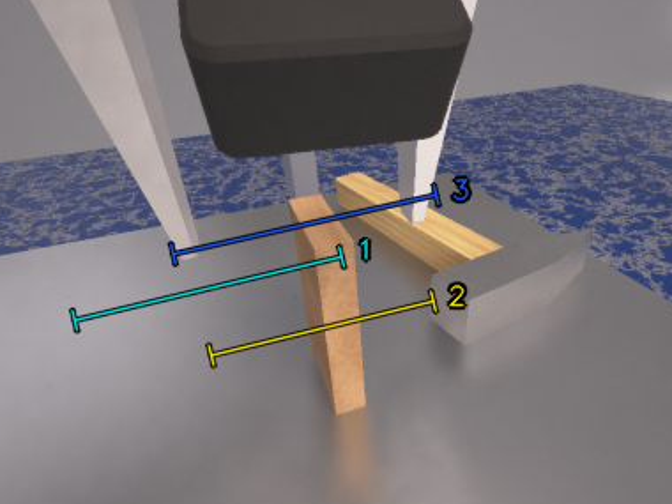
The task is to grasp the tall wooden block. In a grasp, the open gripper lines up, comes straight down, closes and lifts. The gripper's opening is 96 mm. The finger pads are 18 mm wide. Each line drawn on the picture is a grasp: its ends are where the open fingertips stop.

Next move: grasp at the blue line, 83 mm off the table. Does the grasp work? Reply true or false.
false
